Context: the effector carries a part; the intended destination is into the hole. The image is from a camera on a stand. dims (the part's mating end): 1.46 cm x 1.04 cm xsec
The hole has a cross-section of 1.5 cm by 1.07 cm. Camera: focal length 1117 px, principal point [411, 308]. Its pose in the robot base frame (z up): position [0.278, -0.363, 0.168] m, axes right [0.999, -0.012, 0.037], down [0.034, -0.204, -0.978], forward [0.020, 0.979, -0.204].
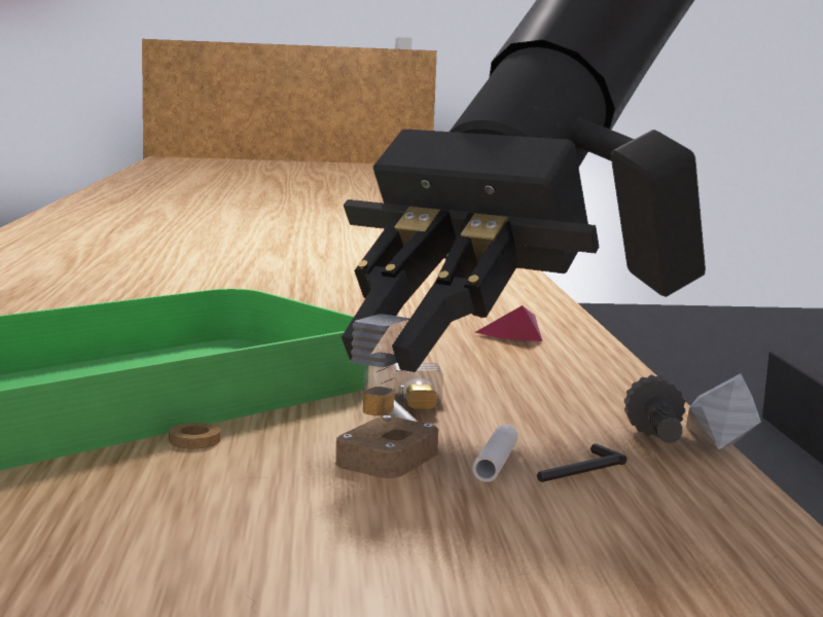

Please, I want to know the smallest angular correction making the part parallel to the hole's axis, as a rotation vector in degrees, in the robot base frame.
[2, -1, 0]
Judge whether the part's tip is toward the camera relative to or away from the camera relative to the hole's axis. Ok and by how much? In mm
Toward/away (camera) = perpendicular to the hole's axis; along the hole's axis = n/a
Toward, 2.1 mm
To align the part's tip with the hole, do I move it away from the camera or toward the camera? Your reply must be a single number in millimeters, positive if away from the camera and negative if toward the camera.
2.1
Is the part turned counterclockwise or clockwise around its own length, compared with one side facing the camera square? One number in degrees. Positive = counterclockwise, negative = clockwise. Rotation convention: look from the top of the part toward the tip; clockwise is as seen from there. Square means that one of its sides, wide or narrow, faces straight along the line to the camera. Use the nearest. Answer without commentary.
-28
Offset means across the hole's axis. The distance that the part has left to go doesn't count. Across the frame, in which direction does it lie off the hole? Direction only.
left
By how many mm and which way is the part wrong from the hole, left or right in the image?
8.8 mm left
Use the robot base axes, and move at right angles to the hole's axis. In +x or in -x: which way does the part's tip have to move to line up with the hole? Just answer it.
+x
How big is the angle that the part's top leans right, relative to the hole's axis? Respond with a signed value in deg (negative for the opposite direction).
1
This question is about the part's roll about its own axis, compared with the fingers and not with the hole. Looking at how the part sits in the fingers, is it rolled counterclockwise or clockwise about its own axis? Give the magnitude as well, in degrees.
Counterclockwise, 3 degrees
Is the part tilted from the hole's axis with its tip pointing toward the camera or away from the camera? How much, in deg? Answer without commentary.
Toward, 2 degrees
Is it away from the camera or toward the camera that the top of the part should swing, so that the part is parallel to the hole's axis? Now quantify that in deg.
Toward, 2 degrees
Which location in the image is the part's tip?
[378, 411]
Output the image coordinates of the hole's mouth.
[397, 434]
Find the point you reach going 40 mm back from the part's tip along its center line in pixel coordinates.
[383, 322]
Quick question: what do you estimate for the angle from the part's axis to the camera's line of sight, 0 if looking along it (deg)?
75 degrees
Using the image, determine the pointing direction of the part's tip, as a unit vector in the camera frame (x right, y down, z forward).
[-0.06, 0.98, 0.17]
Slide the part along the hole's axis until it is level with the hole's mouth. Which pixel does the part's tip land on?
[377, 435]
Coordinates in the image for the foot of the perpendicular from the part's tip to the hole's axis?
[398, 410]
